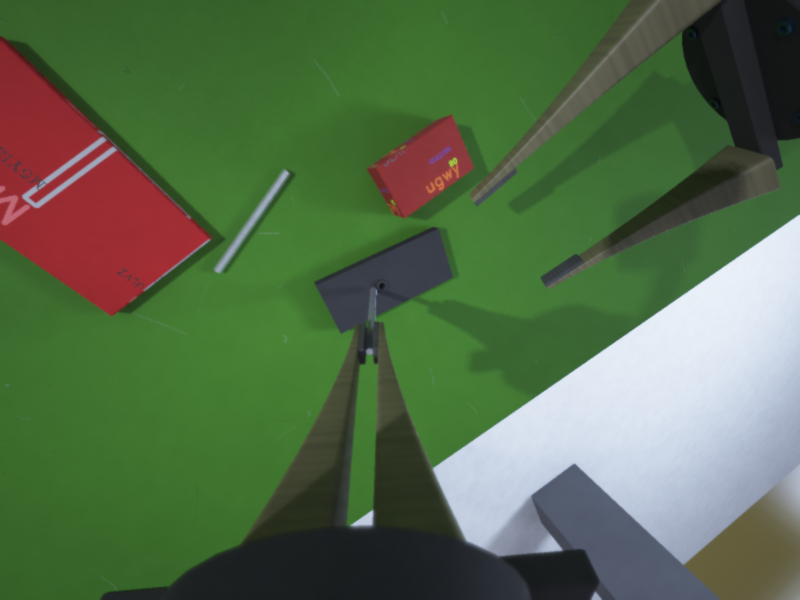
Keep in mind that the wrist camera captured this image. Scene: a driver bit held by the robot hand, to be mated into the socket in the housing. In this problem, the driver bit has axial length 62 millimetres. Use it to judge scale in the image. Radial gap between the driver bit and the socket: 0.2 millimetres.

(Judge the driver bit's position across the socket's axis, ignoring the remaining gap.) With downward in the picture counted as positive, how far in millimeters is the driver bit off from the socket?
+1 mm
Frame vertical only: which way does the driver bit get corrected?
Toward the top
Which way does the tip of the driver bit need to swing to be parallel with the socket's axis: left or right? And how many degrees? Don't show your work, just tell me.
Left, 18 degrees
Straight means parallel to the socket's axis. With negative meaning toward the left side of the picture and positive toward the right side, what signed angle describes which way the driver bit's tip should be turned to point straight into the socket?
-18°
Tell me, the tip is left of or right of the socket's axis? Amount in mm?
Left, 6 mm
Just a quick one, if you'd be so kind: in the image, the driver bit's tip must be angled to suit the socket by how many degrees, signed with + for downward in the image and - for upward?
+6°
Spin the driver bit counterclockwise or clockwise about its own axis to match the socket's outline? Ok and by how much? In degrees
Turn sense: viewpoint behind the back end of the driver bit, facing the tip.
Unclear from this view: probably between 0 degrees and 37 degrees counterclockwise. A closer look or another angle would help.
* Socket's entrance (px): [382, 286]
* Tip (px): [373, 289]
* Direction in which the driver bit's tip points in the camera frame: [-0.06, -0.47, 0.88]
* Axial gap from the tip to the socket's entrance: 1 mm
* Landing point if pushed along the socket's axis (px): [373, 289]
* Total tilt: 19 degrees
